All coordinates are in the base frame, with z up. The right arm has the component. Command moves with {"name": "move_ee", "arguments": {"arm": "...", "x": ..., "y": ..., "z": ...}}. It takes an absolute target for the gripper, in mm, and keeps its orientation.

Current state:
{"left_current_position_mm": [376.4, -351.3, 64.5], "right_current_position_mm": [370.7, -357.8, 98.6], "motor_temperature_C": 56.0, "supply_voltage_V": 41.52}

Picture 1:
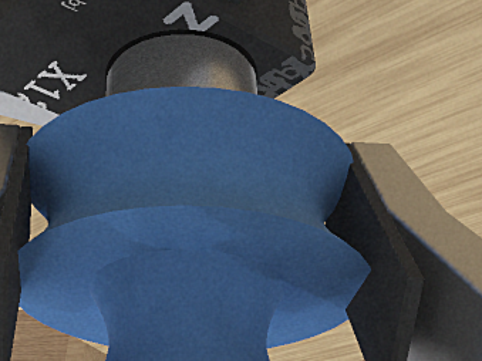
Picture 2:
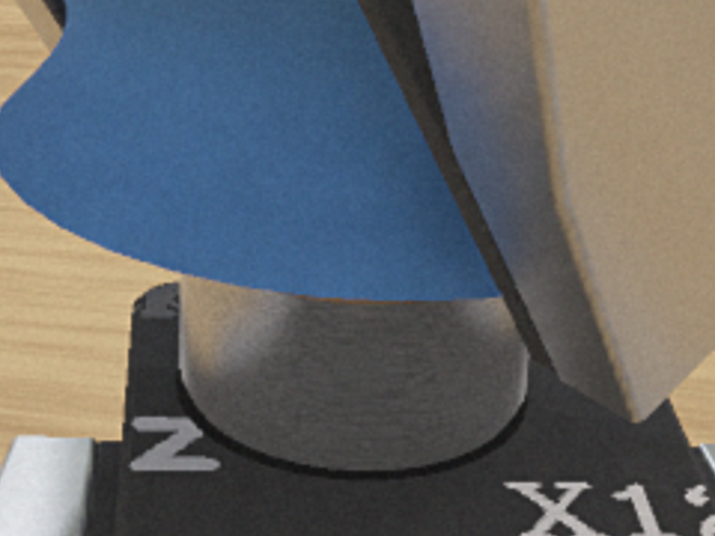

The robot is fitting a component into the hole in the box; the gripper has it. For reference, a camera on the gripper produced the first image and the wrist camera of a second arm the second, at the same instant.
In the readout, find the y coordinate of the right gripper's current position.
-357.8 mm
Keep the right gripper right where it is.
{"name": "move_ee", "arguments": {"arm": "right", "x": 370.7, "y": -357.8, "z": 98.6}}
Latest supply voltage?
41.52 V
